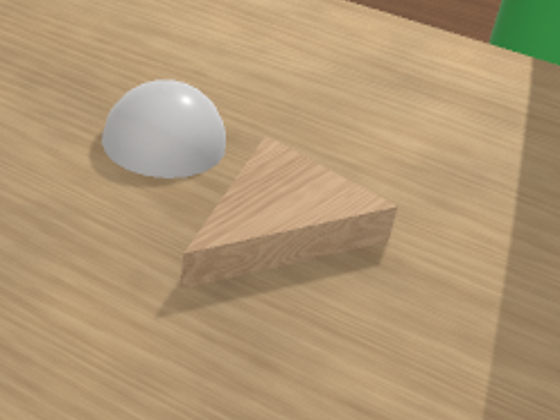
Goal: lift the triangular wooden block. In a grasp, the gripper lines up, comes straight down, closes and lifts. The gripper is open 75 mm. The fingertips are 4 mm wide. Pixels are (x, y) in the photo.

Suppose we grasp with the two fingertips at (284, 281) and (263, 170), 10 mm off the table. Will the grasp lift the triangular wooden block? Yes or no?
No
